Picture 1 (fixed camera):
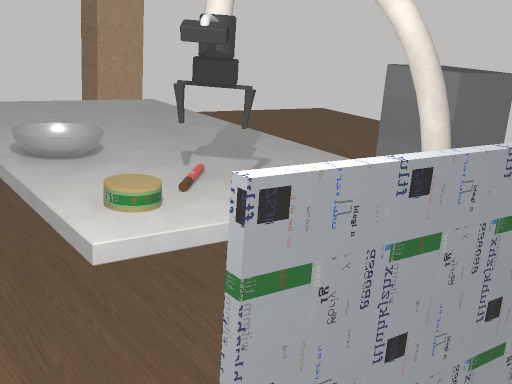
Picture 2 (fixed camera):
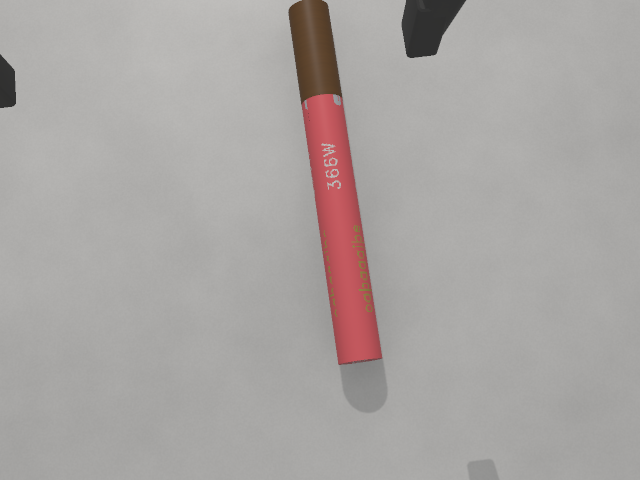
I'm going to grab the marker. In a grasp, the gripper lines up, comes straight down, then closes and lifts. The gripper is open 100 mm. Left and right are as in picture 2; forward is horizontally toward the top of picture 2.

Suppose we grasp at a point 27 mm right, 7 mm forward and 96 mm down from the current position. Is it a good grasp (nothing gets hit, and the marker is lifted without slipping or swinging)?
Yes
